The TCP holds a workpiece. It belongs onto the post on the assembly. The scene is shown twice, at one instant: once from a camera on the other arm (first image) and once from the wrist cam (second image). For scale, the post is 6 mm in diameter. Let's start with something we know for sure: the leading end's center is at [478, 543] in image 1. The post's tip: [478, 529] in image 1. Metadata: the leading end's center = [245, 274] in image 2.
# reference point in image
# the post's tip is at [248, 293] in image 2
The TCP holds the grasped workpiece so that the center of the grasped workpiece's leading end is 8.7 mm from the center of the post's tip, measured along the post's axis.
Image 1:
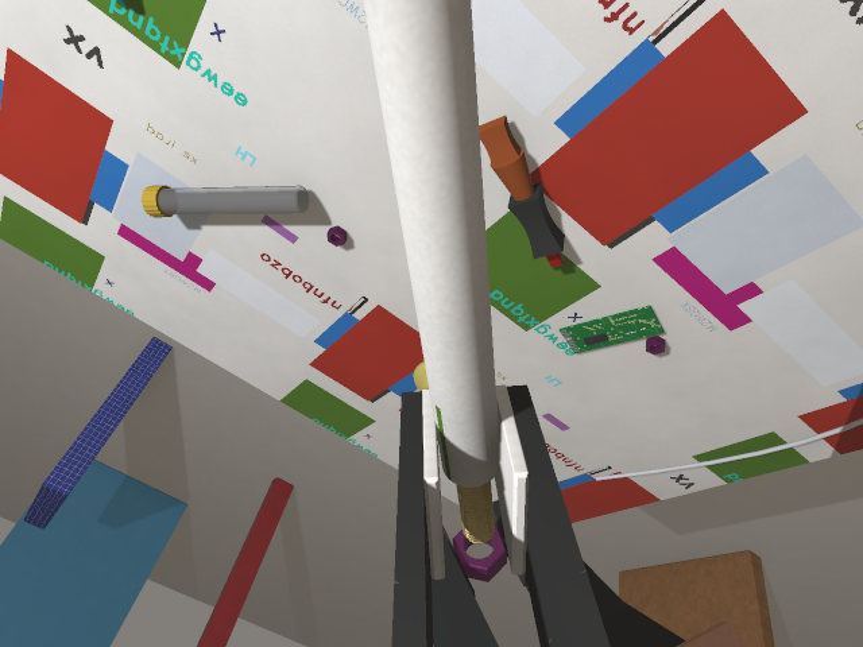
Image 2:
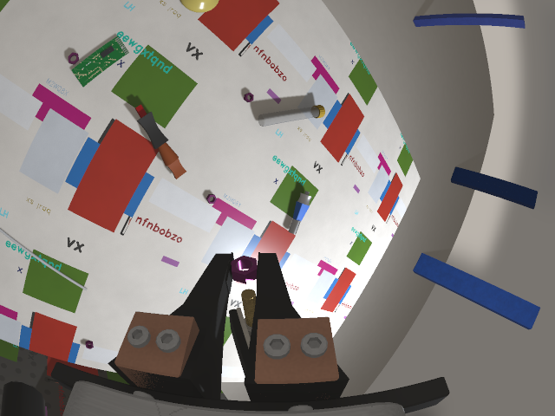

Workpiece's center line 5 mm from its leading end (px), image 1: [480, 556]
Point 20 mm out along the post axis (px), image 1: [485, 581]
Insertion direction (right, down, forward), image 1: [-0.12, -0.77, -0.62]
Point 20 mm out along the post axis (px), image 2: [242, 255]
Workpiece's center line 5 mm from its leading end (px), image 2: [244, 264]
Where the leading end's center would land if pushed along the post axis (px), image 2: [247, 289]
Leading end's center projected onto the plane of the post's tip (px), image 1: [475, 519]
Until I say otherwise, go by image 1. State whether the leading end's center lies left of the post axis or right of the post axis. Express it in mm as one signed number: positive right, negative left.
0
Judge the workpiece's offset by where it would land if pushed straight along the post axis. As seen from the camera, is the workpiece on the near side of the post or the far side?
far
